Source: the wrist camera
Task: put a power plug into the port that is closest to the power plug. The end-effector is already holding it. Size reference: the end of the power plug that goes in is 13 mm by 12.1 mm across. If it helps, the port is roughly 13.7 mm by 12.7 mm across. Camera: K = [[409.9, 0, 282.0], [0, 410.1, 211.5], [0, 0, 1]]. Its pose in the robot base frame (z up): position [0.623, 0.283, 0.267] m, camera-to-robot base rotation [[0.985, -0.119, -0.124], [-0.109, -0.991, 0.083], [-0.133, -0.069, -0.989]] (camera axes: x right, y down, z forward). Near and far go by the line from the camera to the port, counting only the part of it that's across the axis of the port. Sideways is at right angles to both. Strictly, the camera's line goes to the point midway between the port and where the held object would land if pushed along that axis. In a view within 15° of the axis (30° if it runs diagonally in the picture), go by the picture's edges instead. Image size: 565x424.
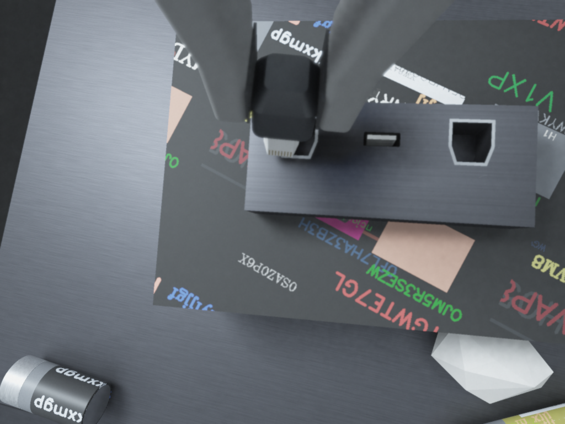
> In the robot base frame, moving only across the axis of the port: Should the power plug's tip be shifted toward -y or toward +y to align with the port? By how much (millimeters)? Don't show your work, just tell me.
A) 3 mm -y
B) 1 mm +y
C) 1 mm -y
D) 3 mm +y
B
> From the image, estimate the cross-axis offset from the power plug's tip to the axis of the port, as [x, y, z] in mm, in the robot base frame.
[5.3, 1.2, 0.0]
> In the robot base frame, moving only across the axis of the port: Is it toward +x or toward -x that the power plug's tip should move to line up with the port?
+x
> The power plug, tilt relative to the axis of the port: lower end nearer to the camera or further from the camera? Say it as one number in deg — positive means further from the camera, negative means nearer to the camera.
-9
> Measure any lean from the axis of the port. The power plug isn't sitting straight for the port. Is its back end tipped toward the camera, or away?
Away
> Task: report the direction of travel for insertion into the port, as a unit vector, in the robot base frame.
[0.00, 0.00, -1.00]
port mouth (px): (297, 136)
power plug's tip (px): (281, 139)
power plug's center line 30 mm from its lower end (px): (286, 87)
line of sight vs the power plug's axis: 28°
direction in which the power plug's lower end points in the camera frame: [-0.05, 0.31, 0.95]
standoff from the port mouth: 4 mm
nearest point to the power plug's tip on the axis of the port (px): (296, 133)
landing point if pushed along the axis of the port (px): (282, 141)
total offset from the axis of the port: 5 mm
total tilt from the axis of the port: 18°
